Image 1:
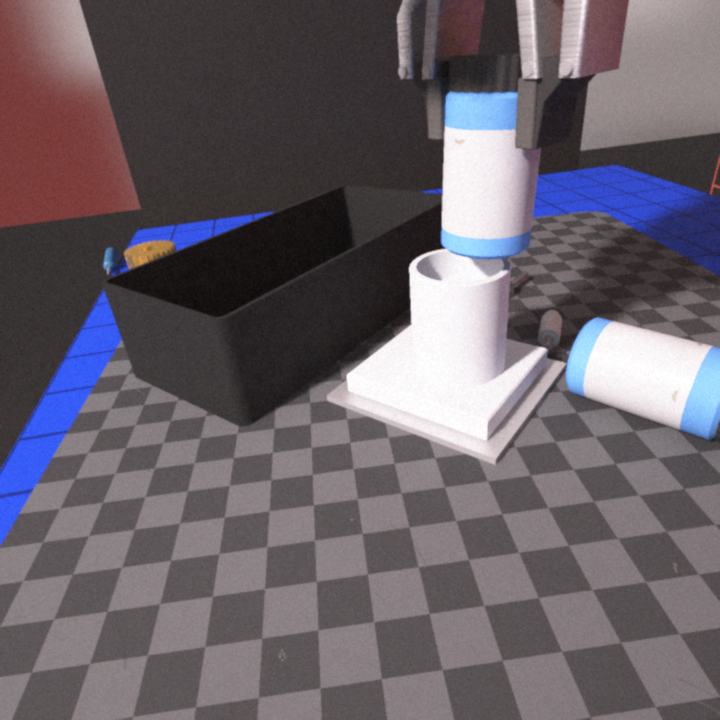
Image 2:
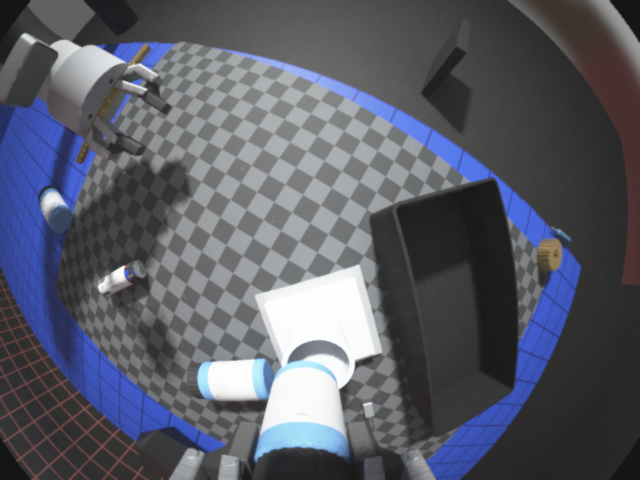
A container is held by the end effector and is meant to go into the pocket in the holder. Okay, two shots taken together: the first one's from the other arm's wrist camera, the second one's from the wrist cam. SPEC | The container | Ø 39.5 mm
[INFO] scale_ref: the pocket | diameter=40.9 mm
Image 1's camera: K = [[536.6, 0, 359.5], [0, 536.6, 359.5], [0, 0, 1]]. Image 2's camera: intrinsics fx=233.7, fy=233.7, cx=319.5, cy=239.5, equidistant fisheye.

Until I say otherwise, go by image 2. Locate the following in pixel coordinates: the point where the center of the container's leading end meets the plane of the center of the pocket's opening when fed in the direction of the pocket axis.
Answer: (305, 377)
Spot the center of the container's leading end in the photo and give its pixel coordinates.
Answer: (305, 384)
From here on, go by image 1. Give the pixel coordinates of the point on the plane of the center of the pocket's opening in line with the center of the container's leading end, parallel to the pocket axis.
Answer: (483, 264)
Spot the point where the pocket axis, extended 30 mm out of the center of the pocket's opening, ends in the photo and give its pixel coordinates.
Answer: (460, 201)
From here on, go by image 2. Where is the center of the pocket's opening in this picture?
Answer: (318, 367)
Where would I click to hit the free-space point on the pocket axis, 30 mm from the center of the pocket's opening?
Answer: (320, 394)
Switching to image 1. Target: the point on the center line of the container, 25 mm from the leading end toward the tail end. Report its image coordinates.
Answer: (488, 190)
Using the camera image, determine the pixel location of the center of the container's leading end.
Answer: (484, 246)
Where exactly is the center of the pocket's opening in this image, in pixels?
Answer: (459, 264)
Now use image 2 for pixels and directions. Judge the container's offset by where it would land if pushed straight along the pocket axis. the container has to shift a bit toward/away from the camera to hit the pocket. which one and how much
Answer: toward, 7.7 mm
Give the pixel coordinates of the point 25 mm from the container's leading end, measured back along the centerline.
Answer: (304, 411)
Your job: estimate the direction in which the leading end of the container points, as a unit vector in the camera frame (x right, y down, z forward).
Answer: [-0.03, -0.04, 1.00]
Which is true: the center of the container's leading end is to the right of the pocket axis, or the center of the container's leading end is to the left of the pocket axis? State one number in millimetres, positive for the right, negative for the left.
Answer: -8.3
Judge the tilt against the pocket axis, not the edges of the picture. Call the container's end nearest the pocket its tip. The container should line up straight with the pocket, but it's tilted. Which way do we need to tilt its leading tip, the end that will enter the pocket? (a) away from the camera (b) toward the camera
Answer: a
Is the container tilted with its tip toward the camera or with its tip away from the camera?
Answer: It's tilted 2.4° with its tip toward the camera.
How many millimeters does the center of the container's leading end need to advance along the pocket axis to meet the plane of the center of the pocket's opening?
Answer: 9.0 mm
